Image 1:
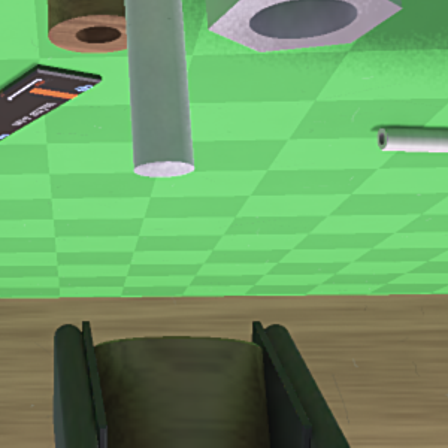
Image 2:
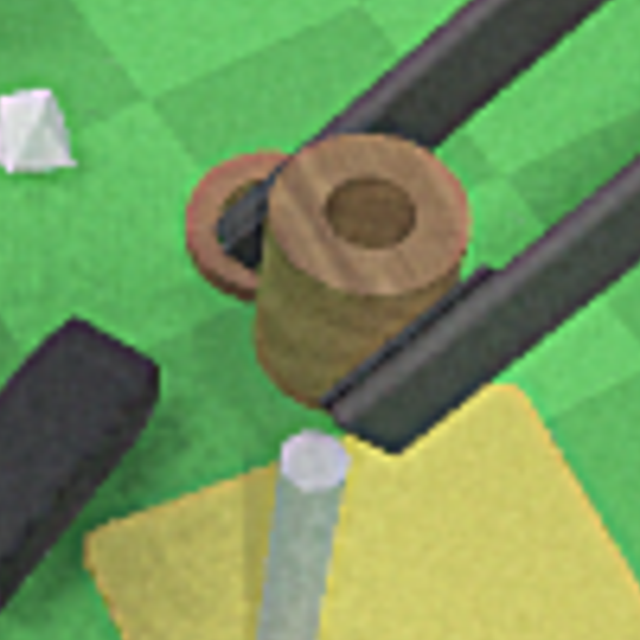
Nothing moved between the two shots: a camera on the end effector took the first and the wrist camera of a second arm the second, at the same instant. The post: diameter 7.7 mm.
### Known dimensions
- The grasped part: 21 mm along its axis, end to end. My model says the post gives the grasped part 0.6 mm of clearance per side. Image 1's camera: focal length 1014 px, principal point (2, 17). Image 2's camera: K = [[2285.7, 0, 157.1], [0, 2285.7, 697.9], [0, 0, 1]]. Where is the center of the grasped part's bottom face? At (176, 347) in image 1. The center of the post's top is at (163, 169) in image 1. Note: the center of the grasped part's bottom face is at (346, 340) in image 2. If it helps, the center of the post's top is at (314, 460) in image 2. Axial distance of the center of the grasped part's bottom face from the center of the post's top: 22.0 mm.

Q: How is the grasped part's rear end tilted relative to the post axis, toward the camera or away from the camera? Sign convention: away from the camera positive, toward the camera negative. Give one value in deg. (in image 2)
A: 2
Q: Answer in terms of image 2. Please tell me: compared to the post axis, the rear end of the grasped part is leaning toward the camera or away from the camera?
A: away
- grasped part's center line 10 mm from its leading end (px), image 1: (180, 439)
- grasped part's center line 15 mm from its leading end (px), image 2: (363, 249)
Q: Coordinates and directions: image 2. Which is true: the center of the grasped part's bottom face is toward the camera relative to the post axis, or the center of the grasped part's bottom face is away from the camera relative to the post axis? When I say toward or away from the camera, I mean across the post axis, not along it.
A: away
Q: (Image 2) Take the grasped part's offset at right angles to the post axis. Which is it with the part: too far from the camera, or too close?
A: Too far from the camera, 1.3 mm.
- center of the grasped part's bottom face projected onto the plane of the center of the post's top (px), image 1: (164, 165)
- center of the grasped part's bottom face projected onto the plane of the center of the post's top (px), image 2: (327, 453)
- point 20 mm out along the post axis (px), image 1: (174, 332)
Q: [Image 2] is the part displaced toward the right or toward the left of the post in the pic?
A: toward the right
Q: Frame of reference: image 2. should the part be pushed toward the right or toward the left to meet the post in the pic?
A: toward the left
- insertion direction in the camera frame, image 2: [-0.02, 0.44, 0.90]
